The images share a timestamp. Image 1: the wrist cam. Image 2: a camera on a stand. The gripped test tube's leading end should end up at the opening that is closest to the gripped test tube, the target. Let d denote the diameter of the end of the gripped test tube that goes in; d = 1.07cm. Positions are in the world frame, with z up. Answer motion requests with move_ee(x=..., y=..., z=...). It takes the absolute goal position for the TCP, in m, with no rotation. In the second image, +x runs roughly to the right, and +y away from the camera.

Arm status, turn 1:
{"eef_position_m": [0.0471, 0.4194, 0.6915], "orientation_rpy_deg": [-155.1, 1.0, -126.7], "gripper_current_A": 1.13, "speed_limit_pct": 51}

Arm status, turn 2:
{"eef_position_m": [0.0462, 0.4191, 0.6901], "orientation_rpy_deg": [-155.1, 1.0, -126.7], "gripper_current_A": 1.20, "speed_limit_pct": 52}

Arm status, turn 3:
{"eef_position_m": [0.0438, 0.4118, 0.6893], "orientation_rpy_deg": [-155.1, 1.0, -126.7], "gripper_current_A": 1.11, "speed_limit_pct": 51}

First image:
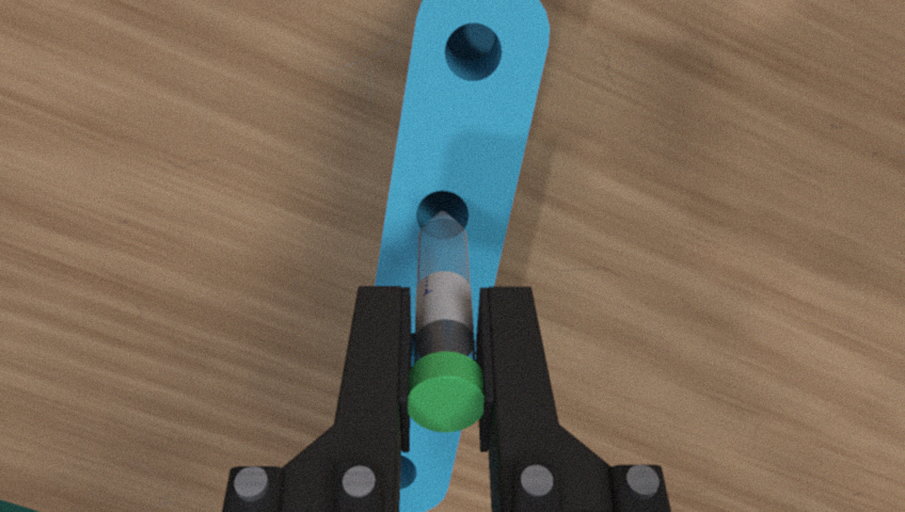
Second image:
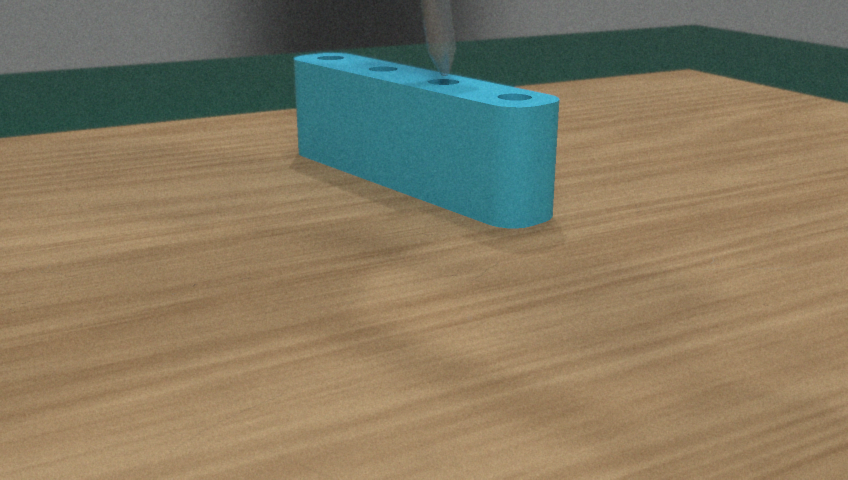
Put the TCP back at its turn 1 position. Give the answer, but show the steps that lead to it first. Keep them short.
Now at [0.0438, 0.4118, 0.6893]
Move by [0.0033, 0.0076, 0.0022]
x: 0.0438 + 0.0033 = 0.0471
y: 0.4118 + 0.0076 = 0.4194
z: 0.6893 + 0.0022 = 0.6915
So: move_ee(x=0.0471, y=0.4194, z=0.6915)
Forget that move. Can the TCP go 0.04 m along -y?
move_ee(x=0.0438, y=0.3718, z=0.6893)
